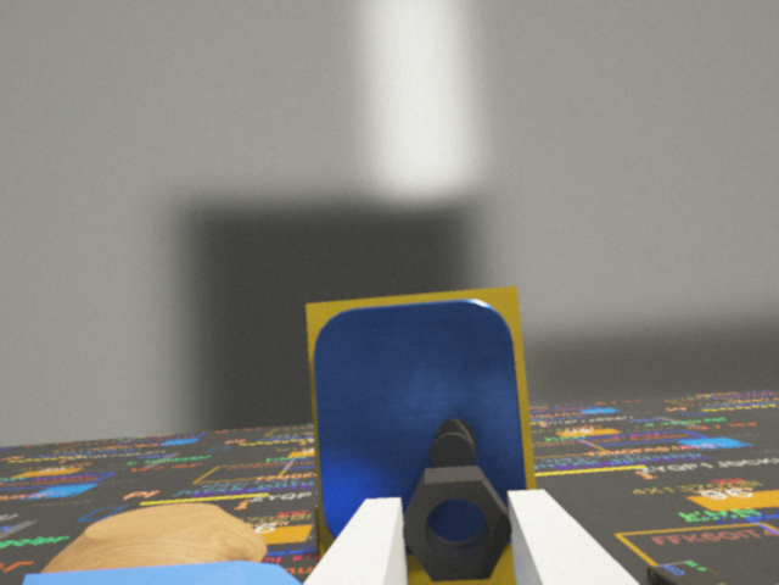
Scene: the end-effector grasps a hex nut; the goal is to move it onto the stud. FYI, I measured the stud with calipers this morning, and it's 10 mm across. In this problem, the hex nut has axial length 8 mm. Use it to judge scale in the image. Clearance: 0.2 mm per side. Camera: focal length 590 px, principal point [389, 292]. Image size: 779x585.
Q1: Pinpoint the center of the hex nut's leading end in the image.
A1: [455, 512]

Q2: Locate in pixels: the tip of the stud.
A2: [452, 456]

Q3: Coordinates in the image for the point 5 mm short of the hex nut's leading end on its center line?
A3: [456, 523]

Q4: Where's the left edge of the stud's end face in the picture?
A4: [429, 455]

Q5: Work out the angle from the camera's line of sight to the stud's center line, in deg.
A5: 10.3

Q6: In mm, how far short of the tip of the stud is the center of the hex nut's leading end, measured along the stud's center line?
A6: Hard to tell from nearly end-on: about 12 to 26 mm. A side view would settle it.

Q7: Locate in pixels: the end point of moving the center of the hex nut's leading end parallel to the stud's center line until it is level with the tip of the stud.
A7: [457, 486]

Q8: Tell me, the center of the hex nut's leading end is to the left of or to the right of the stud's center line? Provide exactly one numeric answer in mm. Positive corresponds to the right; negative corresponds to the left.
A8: 0.9

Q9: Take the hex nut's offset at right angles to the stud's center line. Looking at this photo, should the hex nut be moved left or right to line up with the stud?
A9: It should be moved left.

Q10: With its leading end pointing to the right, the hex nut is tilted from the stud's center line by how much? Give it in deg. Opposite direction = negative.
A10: -3.0

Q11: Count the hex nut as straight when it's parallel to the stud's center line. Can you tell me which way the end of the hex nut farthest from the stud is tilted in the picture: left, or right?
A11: Right

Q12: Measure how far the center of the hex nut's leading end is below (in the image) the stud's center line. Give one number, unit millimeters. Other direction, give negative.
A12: 6.3

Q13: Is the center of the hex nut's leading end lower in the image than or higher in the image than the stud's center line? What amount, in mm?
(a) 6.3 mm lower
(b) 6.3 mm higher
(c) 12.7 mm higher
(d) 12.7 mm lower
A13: a

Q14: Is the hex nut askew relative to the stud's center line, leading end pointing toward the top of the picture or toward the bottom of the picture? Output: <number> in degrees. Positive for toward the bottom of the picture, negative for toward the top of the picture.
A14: -4.7
